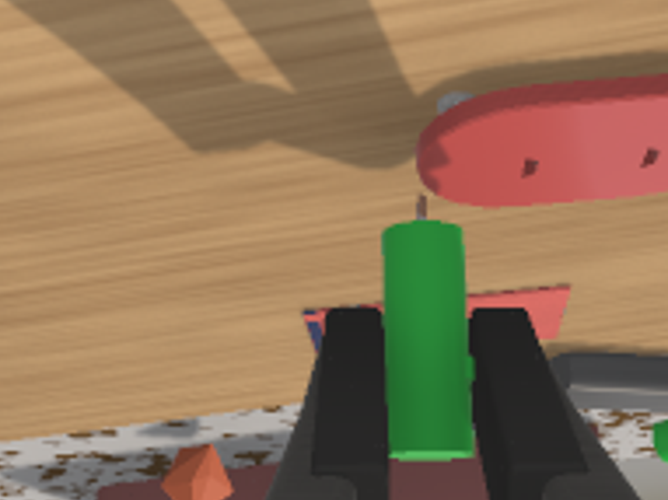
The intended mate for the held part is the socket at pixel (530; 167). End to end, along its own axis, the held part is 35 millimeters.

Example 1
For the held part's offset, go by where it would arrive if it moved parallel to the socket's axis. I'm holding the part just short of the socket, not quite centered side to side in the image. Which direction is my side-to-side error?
Leftward.
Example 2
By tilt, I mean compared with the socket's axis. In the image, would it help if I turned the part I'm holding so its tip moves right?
No
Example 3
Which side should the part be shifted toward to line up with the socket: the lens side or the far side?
the lens side
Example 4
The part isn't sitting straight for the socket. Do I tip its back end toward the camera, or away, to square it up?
Toward
